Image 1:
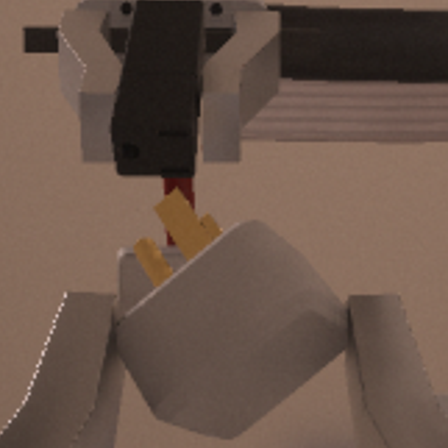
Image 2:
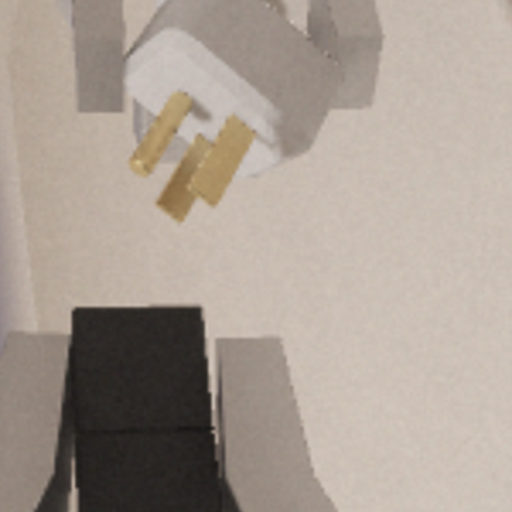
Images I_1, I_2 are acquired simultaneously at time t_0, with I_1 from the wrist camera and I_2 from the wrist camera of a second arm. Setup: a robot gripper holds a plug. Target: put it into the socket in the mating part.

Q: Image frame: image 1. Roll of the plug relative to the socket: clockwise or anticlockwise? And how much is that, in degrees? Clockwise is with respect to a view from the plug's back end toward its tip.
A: 30° anticlockwise
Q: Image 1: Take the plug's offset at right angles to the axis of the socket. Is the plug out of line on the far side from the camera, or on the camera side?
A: On the camera side, 13.1 mm.
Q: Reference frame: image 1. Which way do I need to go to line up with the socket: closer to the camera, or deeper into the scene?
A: Deeper into the scene.
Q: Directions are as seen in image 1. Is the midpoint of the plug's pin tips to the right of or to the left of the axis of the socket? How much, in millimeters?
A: 4.1 mm right
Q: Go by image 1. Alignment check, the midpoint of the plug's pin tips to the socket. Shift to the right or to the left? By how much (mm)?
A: 4.1 mm left
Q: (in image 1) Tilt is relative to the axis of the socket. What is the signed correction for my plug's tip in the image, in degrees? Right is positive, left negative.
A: 29°
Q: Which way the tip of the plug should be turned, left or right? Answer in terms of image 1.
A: It should be turned to the right.
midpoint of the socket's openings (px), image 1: (153, 152)
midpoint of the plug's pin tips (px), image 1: (163, 226)
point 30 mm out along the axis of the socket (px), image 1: (142, 247)
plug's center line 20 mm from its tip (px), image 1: (209, 296)
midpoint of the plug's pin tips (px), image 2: (162, 189)
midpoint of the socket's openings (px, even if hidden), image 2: (137, 330)
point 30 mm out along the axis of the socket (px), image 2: (130, 172)
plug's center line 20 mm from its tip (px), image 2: (209, 112)
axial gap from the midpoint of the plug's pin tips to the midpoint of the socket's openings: 34.3 mm
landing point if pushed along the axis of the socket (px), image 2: (174, 360)
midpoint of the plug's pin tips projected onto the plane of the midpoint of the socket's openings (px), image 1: (175, 115)
